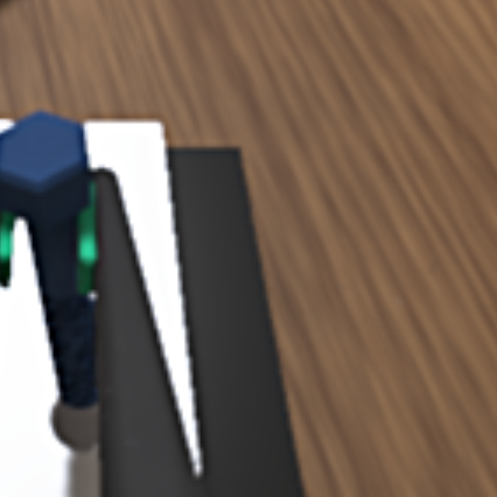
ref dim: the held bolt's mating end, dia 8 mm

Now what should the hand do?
Swing the held bolt's rear end 9 degrees right and 3 degrees closer to the camera, pivoting on its tip. Then slide it straight in.
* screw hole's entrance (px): x=80, y=419
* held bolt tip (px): x=81, y=386
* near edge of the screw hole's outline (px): x=78, y=448
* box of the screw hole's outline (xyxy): [51, 391, 108, 448]
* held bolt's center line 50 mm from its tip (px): x=39, y=152
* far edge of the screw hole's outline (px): x=82, y=391
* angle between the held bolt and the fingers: 79 degrees
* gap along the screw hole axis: 9.5 mm
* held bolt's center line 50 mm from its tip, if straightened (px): x=96, y=171
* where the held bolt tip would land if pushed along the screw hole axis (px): x=79, y=419
